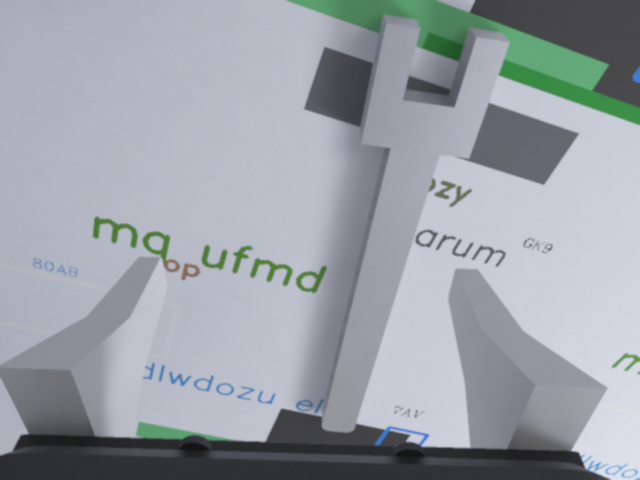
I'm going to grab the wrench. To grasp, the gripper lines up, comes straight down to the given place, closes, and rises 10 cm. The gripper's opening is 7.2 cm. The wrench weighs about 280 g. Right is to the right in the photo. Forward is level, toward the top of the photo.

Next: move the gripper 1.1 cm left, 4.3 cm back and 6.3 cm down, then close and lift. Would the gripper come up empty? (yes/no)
yes

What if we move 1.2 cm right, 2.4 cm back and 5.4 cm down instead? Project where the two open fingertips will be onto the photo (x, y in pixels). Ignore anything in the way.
[246, 224] and [447, 232]

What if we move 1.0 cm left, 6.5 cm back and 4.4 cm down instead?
[196, 325] and [381, 332]

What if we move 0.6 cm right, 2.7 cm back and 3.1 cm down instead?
[221, 274] and [440, 282]

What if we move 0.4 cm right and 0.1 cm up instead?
[179, 274] and [467, 284]

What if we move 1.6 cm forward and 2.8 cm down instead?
[179, 162] and [440, 173]

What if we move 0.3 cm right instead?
[176, 272] and [463, 282]

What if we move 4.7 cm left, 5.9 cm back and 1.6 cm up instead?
[27, 462] and [273, 469]
